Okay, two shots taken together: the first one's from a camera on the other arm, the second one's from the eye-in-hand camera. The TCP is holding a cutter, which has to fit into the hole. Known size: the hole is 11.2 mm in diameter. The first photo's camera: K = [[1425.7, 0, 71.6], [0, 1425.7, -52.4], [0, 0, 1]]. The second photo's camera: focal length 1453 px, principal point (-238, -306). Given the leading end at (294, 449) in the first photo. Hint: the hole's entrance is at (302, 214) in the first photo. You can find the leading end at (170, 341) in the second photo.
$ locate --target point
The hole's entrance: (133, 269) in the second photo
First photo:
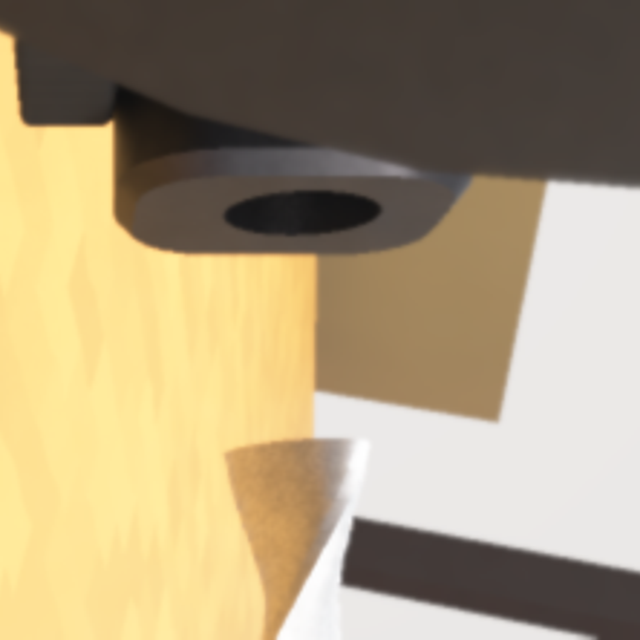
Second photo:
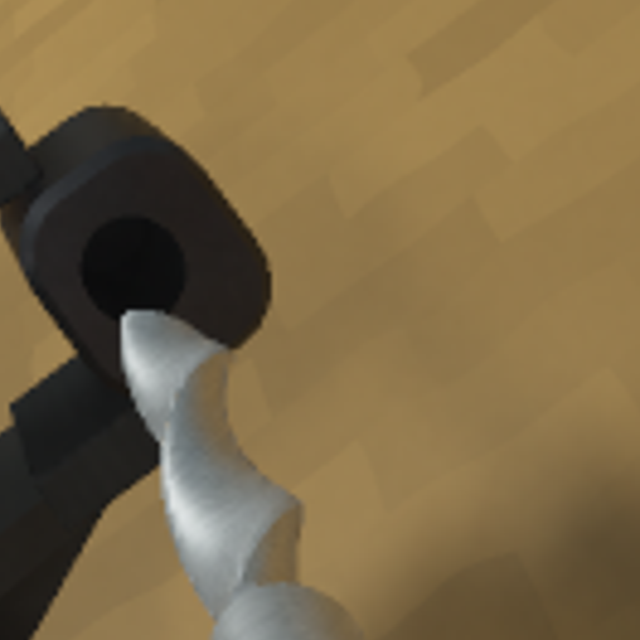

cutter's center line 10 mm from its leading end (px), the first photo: (301, 616)
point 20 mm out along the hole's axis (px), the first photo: (324, 515)
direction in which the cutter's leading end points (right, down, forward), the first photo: [0.04, -0.82, 0.56]
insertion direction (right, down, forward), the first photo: [0.00, -0.89, 0.45]
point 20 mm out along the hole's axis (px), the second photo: (179, 328)
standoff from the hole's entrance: 16.1 mm
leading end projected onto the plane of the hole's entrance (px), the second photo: (134, 292)
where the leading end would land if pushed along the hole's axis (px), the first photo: (278, 208)
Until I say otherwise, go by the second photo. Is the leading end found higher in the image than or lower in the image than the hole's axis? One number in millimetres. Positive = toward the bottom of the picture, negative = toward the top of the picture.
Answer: 2.3
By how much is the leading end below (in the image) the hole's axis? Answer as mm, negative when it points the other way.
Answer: 2.3
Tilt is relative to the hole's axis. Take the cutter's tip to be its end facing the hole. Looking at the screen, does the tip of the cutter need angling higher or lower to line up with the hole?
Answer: Lower
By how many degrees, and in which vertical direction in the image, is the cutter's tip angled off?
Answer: 6° up
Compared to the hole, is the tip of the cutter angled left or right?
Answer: Right.
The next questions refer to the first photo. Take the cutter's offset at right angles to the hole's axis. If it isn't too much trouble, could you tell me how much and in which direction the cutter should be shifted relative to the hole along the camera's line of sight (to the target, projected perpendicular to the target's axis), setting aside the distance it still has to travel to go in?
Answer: 1.6 mm away from the camera
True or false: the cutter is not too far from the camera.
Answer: True
